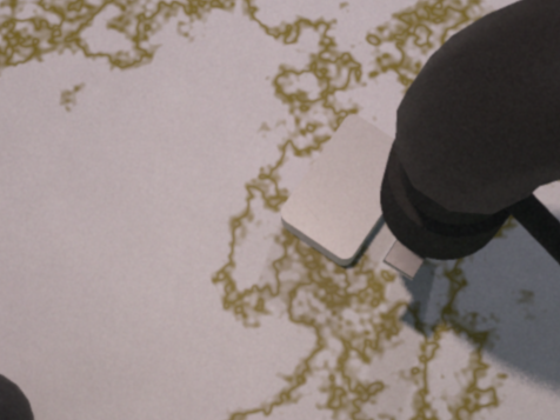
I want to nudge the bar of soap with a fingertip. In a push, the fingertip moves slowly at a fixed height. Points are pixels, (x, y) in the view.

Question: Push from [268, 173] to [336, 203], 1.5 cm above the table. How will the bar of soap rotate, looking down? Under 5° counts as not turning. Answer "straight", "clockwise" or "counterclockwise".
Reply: counterclockwise
